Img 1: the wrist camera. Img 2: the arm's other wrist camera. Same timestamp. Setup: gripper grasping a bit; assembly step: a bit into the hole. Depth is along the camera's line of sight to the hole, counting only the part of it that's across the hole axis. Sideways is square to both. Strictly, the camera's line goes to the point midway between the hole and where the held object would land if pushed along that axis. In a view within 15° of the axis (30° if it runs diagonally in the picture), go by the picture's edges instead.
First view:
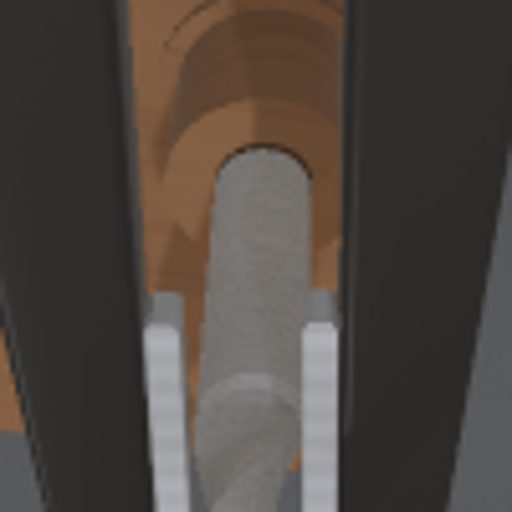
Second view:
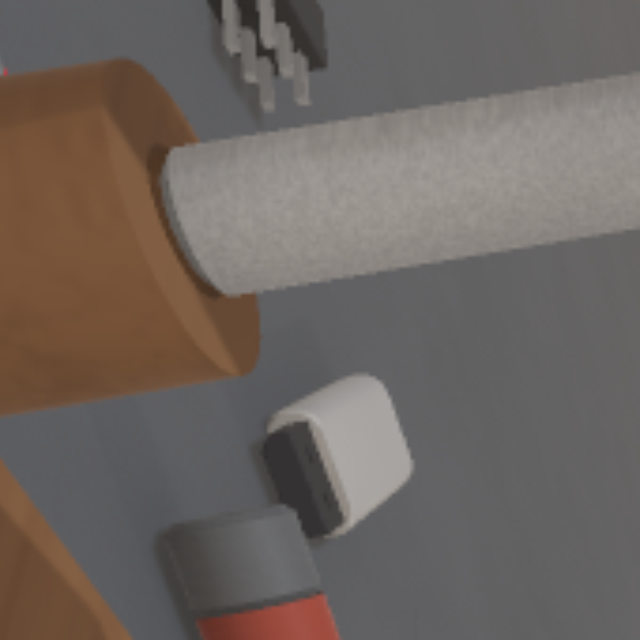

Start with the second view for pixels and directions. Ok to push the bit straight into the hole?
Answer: Yes. It's lined up and straight, so slide it straight in.
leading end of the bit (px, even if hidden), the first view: (262,185)
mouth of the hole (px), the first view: (264,183)
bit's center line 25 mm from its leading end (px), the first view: (257,312)
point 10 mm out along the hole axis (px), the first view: (262,230)
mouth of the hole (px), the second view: (187,222)
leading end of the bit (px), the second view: (191,225)
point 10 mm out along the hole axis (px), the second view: (352,196)
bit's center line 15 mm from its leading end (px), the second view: (436,184)
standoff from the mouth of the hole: 0.2 mm
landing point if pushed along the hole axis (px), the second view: (188,225)
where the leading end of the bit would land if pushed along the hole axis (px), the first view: (262,184)
